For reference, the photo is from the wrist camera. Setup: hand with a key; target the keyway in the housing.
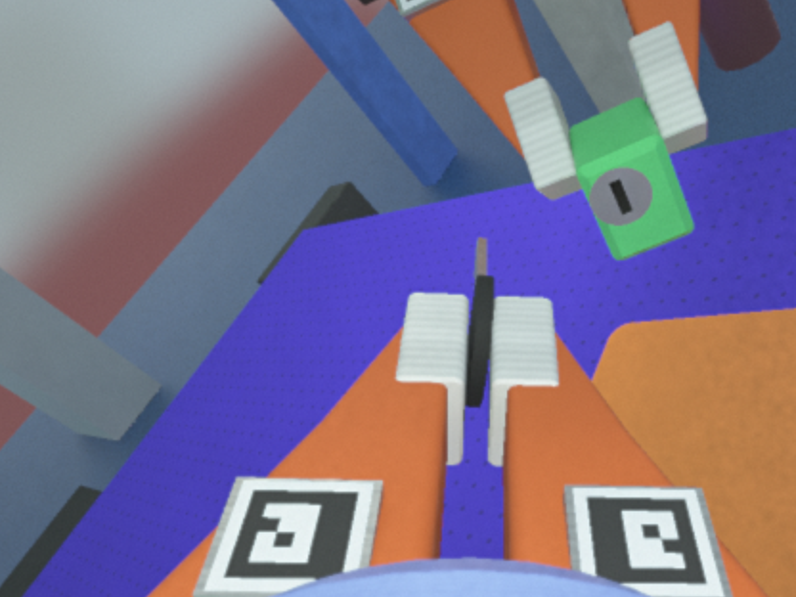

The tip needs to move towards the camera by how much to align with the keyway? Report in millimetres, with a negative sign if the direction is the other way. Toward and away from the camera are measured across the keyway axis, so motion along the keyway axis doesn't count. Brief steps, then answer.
Tip at (480,246), keyway at (620,197)
Gap along the axis ≈ 0.2 mm
Pushed straight in, it lands at (480,246)
Its miss has a component of 31.3 px farther from the camera
Scale that way ≈ 4.12 px/mm
Offset = 31.3 / 4.12 = 7.6 mm
Answer: +7.6

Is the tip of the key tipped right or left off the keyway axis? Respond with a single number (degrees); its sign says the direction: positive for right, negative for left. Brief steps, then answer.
Tip at (480,246)
30 mm back along its center line: (478,322)
If it were straight, that would be at (477,324)
The difference has a component of 1.6 px right
At about 5.26 px/mm, that's 1.6 / 5.26 = 0.3 mm
Its back end leans asin(0.3 / 30) = 1° that way, so its tip points left
Answer: -1

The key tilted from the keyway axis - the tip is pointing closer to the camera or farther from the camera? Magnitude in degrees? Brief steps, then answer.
Tip at (480,246)
30 mm back along its center line: (478,322)
If it were straight, that would be at (477,324)
The difference has a component of 1.8 px closer to the camera
At about 4.36 px/mm, that's 1.8 / 4.36 = 0.4 mm
Its back end leans asin(0.4 / 30) = 1° that way, so its tip points farther from the camera
Answer: 1° farther

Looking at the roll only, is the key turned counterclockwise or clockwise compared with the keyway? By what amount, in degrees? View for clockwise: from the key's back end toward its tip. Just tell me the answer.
34° clockwise

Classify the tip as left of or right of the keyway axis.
left

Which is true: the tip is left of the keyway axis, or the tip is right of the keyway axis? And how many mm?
31.6 mm left

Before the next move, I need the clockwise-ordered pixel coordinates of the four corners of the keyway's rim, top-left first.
(608,183), (619,178), (633,210), (622,215)

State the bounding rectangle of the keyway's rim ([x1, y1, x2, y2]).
[608, 178, 633, 215]

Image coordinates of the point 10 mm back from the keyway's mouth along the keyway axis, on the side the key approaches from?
(627,218)

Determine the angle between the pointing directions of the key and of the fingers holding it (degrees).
1

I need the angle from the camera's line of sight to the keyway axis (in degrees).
27

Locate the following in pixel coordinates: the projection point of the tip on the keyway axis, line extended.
(621,197)
